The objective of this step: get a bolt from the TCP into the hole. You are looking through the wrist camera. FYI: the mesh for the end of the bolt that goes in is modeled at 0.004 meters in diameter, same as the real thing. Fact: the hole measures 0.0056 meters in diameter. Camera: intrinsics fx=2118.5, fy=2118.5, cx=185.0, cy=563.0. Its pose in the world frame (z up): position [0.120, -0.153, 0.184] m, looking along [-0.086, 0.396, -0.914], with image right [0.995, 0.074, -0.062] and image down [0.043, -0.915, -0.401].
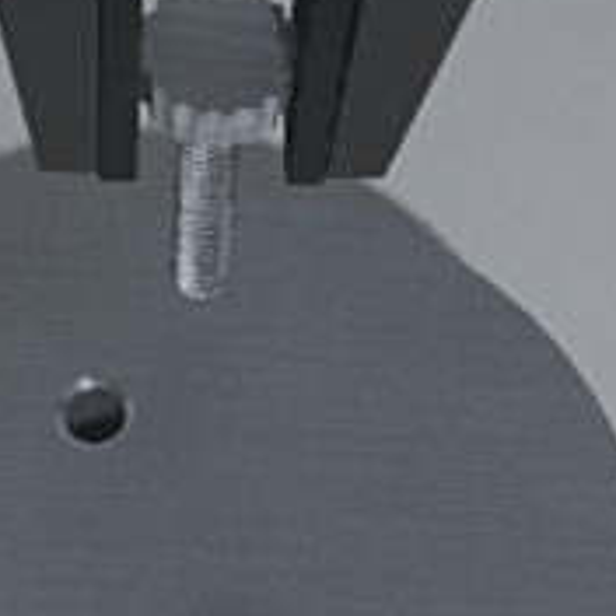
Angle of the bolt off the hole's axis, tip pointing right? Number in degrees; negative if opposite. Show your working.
Tip at (197, 274)
20 mm back along its center line: (212, 114)
If it were straight, that would be at (179, 104)
The difference has a component of 30.4 px right
At about 16.18 px/mm, that's 30.4 / 16.18 = 1.9 mm
Its rear end leans asin(1.9 / 20) = 5° that way, so its tip points left
So: -5
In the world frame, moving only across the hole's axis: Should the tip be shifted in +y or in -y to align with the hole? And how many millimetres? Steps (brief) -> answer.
Move right ≈ -9.6 mm, along [0.97, 0.22, 0.00]
Move away from the camera ≈ 7.7 mm, along [-0.22, 0.97, 0.00]
y: -9.6 × 0.22 + 7.7 × 0.97 = 5.4 mm
So: +y, 5.4 mm
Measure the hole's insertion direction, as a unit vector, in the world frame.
[0.00, 0.00, -1.00]
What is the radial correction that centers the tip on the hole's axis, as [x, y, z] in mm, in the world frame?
[-11.1, 5.4, 0.0]
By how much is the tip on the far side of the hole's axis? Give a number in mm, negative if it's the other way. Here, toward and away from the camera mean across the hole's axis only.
-7.7
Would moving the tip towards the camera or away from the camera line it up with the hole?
Away
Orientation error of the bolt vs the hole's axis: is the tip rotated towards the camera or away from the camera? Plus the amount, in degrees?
Away, 3°
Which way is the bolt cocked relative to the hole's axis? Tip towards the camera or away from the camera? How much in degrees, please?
Away, 3°
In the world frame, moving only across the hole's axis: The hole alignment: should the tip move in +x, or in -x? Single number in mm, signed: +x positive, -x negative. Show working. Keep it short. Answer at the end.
Move right ≈ -9.6 mm, along [0.97, 0.22, 0.00]
Move away from the camera ≈ 7.7 mm, along [-0.22, 0.97, 0.00]
x: -9.6 × 0.97 + 7.7 × -0.22 = -11.0 mm
So: -11.0
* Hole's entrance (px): (94, 412)
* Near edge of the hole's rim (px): (98, 440)
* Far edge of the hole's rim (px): (89, 384)
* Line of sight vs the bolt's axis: 29°
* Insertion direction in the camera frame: [0.06, 0.40, 0.91]
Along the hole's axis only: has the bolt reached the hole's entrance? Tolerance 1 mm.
No
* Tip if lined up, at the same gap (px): (49, 205)
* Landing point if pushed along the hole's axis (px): (219, 473)
